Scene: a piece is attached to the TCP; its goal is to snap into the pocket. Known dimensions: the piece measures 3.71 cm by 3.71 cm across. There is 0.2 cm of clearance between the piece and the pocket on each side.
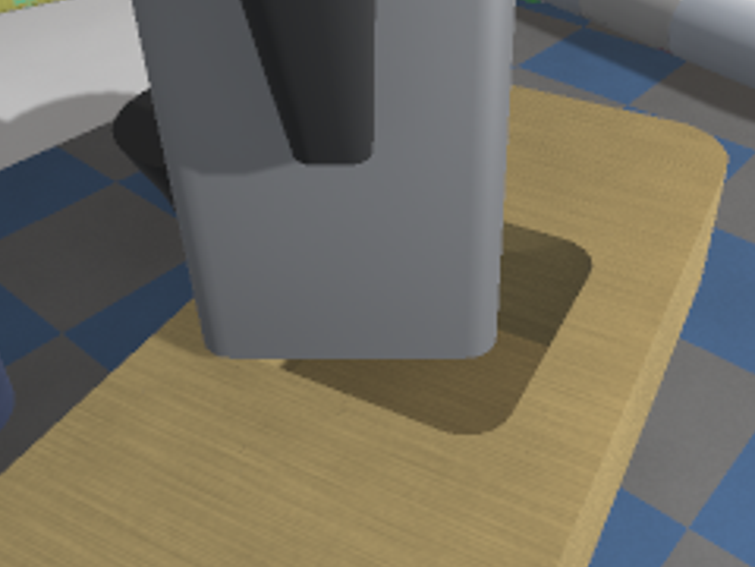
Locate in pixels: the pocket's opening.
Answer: [414, 291]
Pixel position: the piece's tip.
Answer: [358, 267]
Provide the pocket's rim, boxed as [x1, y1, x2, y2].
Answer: [200, 181, 603, 450]
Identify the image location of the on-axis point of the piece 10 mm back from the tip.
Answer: [354, 209]
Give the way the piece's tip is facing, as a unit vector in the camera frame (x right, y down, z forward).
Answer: [0.00, 0.80, 0.59]
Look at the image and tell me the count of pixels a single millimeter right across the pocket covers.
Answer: 7.2
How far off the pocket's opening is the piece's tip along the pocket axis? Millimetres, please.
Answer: 1 mm
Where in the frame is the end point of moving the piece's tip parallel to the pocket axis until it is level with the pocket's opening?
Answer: [358, 274]
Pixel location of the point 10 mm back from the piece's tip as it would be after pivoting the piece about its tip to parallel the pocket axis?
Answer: [354, 209]
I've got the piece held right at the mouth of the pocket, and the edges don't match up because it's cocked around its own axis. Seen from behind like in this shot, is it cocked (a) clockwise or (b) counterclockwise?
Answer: b
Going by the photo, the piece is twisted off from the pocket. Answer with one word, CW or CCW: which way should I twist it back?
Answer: CW
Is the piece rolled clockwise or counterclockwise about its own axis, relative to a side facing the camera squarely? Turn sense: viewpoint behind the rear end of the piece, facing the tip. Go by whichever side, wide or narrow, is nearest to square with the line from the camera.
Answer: Clockwise
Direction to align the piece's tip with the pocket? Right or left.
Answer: Right
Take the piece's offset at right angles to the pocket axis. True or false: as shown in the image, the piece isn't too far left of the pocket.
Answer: False
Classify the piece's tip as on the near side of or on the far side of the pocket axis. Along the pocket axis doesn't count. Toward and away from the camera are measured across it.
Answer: Far side
